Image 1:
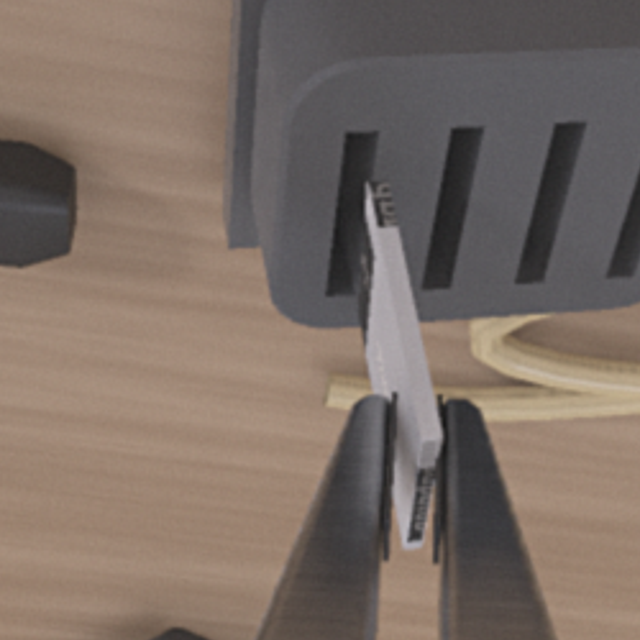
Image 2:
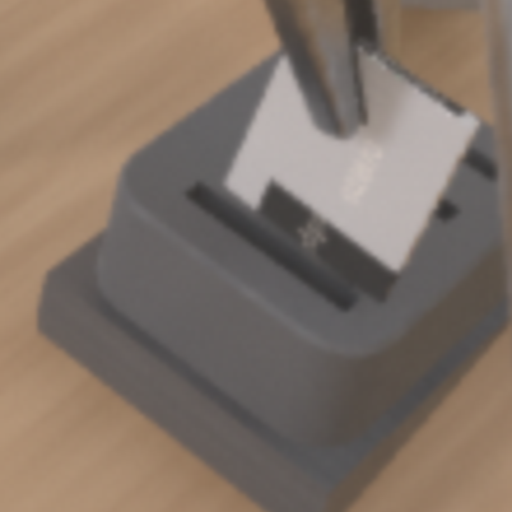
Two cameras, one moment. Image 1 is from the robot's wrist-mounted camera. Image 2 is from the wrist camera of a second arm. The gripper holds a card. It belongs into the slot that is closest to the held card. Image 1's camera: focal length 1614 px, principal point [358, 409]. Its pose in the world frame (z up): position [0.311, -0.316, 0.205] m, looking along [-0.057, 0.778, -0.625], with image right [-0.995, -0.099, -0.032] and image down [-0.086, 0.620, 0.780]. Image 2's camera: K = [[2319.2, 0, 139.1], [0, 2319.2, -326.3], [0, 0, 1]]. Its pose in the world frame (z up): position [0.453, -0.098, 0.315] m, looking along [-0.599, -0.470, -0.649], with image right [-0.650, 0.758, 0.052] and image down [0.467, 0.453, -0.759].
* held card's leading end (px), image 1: [371, 248]
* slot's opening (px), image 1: [350, 218]
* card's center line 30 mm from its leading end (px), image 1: [418, 480]
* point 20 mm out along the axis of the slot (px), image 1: [383, 354]
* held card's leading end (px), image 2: [305, 240]
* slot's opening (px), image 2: [270, 245]
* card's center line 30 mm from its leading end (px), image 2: [385, 75]
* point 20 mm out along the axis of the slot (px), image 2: [306, 126]
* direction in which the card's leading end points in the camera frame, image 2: [-0.27, 0.78, 0.57]
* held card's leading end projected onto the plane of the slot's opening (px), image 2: [302, 250]
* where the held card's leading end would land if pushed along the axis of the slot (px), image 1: [368, 237]

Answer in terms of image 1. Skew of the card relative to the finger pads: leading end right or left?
left

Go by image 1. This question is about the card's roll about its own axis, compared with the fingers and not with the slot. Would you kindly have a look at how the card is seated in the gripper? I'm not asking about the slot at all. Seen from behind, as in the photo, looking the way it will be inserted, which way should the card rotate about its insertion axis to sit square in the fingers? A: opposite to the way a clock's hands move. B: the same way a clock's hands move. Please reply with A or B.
A

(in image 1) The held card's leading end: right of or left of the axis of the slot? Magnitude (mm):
right, 1.4 mm

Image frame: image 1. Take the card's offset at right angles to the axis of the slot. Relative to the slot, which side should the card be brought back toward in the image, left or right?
Left

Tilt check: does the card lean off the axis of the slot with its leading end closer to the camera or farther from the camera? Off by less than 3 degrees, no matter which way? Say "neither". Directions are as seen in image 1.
closer

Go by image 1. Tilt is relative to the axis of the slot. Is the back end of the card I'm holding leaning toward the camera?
No.

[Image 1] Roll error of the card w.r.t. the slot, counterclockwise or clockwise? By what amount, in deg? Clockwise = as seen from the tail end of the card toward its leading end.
counterclockwise, 4 degrees

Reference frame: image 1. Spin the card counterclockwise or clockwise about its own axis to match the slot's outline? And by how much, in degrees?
clockwise, 4 degrees

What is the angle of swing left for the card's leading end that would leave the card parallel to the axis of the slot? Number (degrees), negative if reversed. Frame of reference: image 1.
2

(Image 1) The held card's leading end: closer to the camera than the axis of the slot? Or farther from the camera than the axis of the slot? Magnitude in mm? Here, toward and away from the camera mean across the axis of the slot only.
farther, 3.7 mm

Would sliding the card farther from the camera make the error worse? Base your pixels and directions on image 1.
Yes

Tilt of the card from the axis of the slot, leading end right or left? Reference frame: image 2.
left

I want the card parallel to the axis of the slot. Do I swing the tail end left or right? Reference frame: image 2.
left

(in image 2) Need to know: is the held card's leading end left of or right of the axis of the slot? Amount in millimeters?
right, 3.8 mm

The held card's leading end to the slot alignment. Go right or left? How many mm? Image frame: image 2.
left, 3.8 mm
